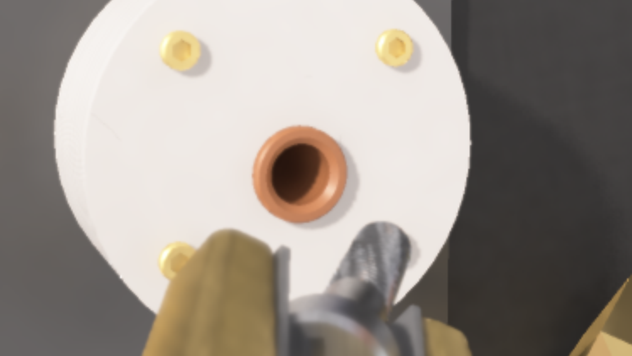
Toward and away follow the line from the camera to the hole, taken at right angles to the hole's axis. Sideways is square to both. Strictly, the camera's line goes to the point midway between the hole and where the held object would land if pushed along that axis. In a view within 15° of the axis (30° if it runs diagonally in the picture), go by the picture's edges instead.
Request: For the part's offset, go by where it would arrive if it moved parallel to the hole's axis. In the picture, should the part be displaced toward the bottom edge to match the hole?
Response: No
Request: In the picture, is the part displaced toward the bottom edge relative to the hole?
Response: Yes
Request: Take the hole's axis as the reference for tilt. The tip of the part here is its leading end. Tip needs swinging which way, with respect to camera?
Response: Toward the camera.
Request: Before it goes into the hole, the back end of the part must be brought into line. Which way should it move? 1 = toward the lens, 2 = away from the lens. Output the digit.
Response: 2
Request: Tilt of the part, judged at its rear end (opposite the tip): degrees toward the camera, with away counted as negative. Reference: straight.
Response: 25.8°
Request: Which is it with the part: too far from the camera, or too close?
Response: Too far from the camera, 3.6 mm.
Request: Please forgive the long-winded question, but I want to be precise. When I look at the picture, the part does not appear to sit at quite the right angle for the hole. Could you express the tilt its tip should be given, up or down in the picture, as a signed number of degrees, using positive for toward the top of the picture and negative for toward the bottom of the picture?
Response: -18.2°
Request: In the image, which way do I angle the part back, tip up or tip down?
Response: Tip down
